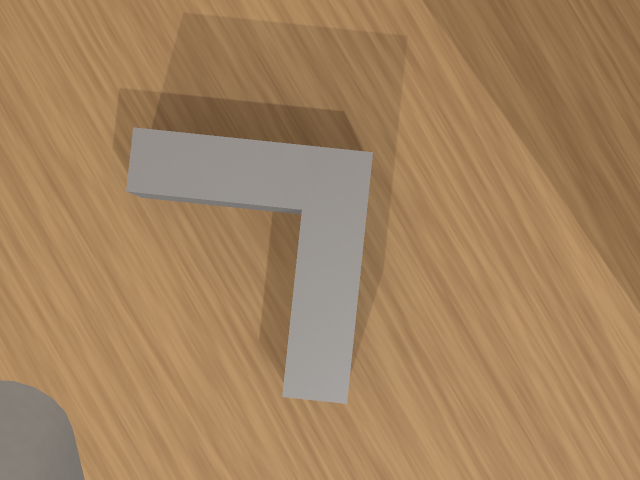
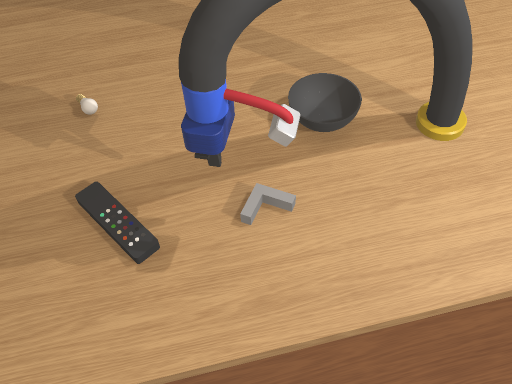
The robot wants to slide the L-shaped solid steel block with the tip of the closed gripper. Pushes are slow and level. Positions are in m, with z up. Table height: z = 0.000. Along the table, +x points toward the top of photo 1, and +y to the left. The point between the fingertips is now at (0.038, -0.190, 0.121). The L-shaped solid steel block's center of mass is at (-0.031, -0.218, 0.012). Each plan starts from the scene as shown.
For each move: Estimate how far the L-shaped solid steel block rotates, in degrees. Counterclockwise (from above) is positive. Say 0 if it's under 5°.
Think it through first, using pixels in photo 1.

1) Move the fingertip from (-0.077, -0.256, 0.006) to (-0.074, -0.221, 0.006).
Center of mass: (283, 232)
Path: (410, 387) to (295, 375)
Looking along the push, its line passes 0.042 m left of the center of mass.
Pushing on the left turns it clockwise.
Answer: -25

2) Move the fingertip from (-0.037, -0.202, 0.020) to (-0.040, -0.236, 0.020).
Center of mass: (283, 232)
Path: (227, 252) to (344, 264)
Looking along the push, its line passes 0.008 m right of the center of mass.
Pushing on the right turns it counterclockwise.
Answer: 11
